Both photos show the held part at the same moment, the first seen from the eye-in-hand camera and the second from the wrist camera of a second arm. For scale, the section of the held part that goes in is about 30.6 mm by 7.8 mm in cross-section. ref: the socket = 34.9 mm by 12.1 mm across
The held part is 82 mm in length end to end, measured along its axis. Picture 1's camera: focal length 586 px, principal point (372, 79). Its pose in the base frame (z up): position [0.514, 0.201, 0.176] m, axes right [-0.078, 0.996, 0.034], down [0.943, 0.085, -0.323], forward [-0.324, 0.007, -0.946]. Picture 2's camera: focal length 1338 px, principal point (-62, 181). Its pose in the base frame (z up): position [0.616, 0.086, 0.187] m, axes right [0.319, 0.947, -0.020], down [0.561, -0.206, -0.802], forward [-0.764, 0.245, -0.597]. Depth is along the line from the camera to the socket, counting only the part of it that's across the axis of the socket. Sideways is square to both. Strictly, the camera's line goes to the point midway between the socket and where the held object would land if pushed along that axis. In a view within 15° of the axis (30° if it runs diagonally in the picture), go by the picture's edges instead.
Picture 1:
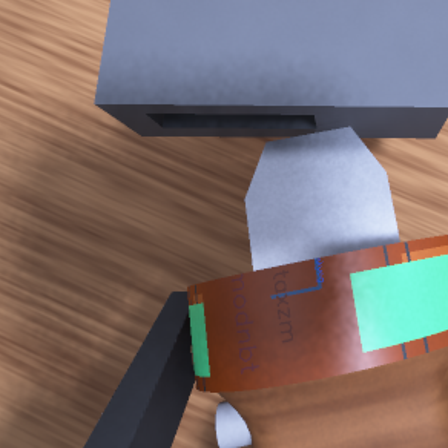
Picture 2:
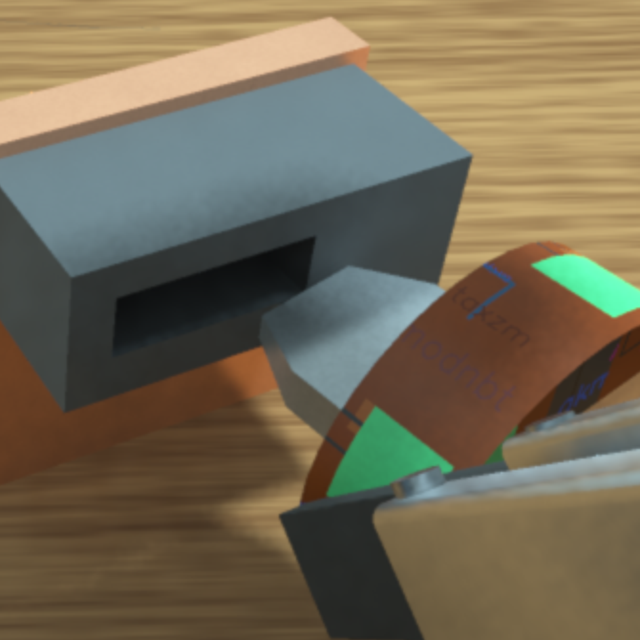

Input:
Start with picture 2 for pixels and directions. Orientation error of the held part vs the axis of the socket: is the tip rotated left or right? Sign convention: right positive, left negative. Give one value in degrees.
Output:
-8
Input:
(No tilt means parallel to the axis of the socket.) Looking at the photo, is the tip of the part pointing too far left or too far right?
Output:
It's pointing too far left.
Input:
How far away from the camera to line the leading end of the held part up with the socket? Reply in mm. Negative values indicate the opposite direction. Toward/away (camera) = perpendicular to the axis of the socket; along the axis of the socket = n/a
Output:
-14
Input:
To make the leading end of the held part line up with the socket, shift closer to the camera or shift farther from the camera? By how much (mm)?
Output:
closer, 14 mm
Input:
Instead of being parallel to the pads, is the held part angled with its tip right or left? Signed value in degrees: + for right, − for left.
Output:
-11
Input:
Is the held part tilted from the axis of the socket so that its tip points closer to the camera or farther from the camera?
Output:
closer
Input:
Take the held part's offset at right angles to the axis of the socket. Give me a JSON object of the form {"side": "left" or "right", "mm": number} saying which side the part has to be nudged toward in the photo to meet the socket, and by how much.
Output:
{"side": "left", "mm": 9}
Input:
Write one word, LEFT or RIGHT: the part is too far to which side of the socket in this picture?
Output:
RIGHT
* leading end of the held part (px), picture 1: (309, 136)
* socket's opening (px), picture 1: (235, 121)
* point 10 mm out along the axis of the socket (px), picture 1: (231, 167)
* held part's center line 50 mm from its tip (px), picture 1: (347, 377)
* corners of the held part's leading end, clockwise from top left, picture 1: (266, 142), (350, 126), (351, 131), (269, 146)
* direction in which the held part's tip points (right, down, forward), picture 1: [-0.19, -0.94, 0.30]
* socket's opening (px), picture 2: (214, 296)
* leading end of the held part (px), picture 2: (304, 301)
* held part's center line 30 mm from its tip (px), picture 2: (460, 418)
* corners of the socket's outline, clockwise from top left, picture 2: (116, 298), (316, 235), (305, 294), (111, 358)
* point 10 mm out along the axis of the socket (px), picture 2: (252, 337)
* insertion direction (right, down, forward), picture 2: [-0.39, -0.54, 0.74]
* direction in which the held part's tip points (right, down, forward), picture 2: [-0.56, -0.50, 0.67]
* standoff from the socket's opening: 2 mm
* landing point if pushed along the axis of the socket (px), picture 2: (297, 293)
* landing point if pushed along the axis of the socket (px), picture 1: (309, 128)
